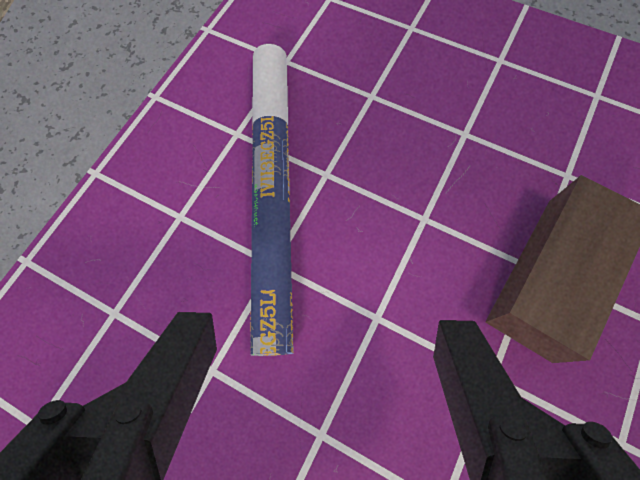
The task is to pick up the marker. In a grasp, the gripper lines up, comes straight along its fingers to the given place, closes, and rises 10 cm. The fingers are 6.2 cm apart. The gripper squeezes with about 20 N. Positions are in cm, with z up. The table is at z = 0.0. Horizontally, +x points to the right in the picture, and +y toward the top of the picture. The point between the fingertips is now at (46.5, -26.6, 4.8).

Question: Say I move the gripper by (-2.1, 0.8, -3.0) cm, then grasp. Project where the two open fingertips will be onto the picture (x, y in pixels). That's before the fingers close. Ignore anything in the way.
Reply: (181, 319) and (353, 325)

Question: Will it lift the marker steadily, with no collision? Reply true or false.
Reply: false

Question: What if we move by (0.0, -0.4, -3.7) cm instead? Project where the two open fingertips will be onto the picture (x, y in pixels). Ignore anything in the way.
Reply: (242, 354) and (413, 360)

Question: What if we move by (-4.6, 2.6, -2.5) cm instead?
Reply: (116, 266) and (284, 271)

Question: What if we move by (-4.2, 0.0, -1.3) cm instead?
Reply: (95, 337) and (289, 344)

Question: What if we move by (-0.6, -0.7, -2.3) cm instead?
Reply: (213, 361) and (401, 367)
